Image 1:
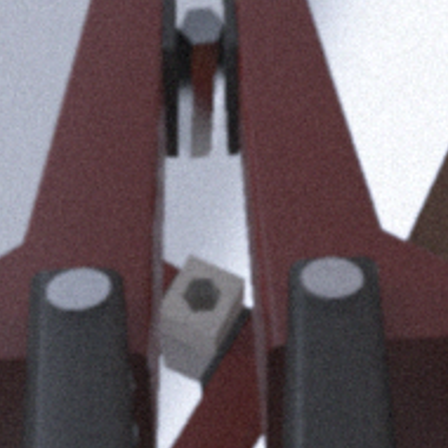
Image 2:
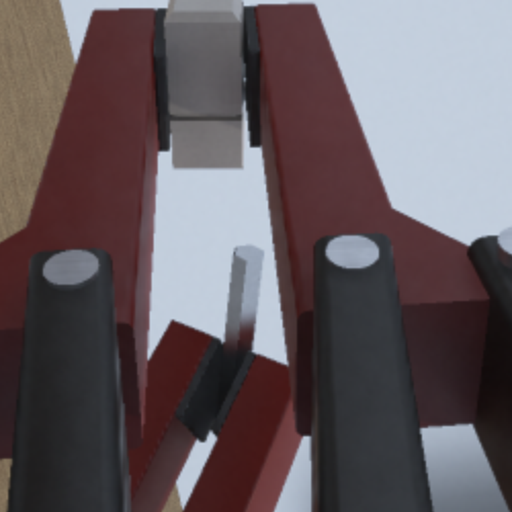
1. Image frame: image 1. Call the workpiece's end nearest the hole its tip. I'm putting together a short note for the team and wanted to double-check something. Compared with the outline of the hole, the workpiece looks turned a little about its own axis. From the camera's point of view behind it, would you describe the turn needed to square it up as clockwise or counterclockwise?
Clockwise

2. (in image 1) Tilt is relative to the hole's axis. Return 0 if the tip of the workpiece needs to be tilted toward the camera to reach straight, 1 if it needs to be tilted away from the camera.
0

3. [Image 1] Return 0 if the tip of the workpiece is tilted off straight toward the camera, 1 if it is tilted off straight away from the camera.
1

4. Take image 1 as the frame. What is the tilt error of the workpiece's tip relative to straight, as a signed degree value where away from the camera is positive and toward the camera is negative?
+10°

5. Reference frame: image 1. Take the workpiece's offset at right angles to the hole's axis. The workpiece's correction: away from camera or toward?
Toward the camera.
